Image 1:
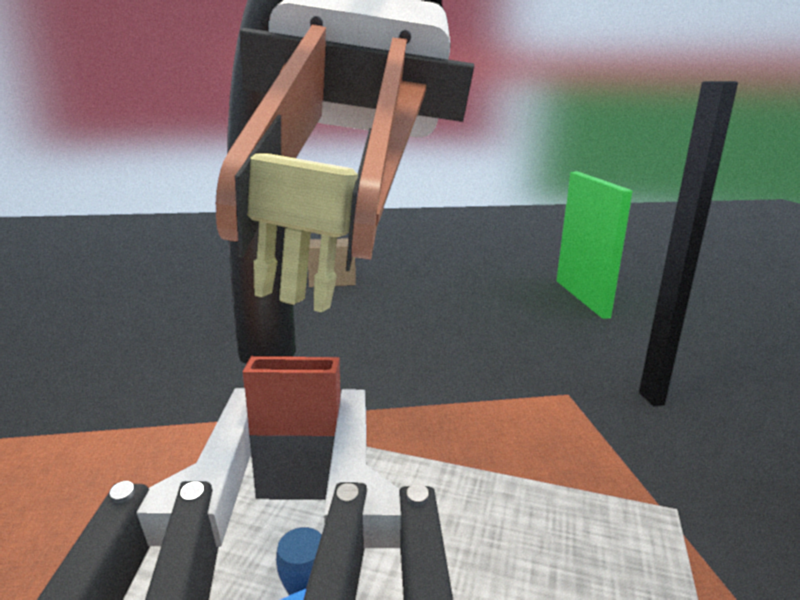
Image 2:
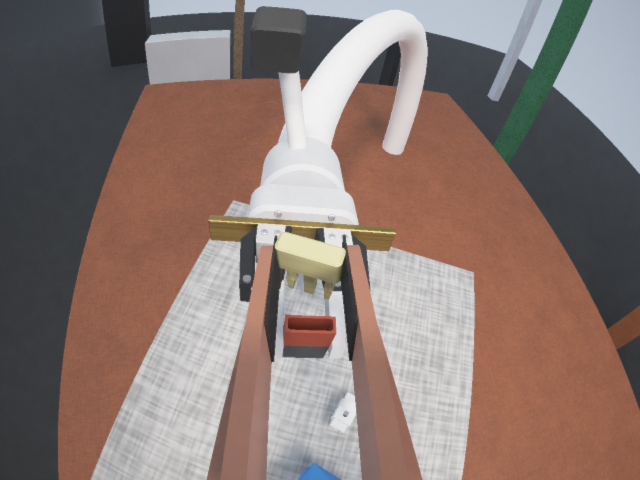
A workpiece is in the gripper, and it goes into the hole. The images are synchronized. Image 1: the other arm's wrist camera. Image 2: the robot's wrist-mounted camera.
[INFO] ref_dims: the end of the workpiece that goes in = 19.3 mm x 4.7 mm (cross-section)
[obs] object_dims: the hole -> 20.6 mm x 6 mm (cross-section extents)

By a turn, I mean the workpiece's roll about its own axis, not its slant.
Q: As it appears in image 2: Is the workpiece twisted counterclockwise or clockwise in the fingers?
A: Clockwise
